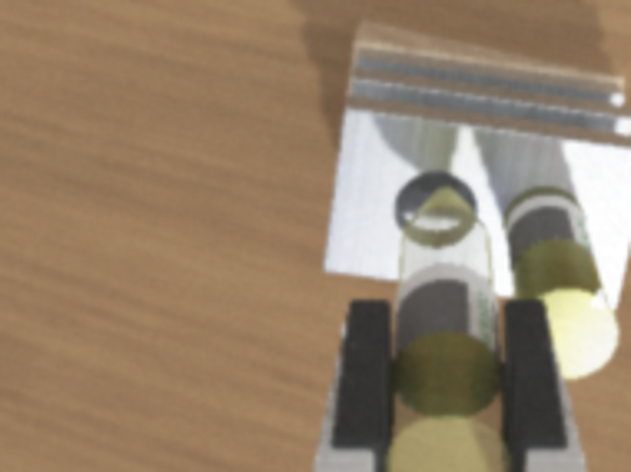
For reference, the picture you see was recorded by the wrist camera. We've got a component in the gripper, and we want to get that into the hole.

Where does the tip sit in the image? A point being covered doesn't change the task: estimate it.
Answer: [445, 196]
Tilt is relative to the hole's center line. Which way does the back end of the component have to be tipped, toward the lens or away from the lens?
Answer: Toward the lens
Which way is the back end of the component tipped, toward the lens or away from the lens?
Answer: Away from the lens
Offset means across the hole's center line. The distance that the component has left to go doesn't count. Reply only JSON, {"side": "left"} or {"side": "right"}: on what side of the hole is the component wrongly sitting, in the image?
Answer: {"side": "right"}
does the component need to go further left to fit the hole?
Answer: yes
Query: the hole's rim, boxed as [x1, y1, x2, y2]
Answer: [393, 171, 479, 248]
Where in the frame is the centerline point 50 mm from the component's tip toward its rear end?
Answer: [447, 408]
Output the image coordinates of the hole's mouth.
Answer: [436, 210]
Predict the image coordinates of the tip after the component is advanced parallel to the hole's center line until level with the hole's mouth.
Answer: [445, 187]
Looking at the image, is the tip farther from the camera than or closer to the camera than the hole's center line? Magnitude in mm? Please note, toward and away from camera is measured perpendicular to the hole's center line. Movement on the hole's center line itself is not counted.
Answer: closer, 4.8 mm
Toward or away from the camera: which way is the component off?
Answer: Toward the camera
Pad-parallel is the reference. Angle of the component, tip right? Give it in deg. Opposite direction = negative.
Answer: 0
